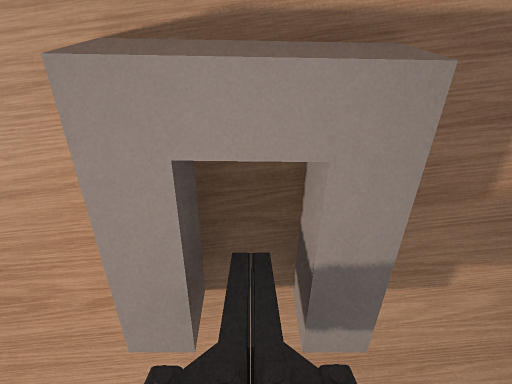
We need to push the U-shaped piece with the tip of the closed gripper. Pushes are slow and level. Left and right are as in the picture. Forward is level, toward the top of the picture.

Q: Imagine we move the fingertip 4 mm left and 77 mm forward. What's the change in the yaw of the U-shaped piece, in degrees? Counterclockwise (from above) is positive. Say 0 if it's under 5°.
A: 0

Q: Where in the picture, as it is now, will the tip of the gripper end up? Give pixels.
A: [232, 65]

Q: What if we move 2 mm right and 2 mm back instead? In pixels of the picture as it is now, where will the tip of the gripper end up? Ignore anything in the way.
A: [256, 280]

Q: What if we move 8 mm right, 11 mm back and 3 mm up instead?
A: [271, 303]
